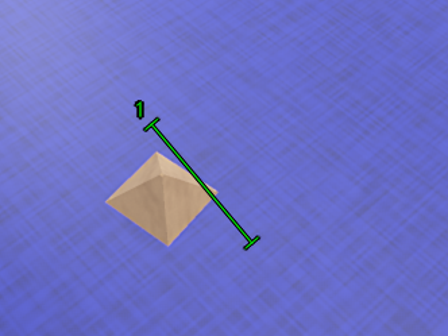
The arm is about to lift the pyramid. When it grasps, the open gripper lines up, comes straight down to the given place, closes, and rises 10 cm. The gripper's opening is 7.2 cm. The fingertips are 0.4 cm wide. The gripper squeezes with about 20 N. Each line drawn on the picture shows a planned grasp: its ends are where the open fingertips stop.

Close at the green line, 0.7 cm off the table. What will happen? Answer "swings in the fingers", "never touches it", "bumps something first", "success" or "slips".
slips
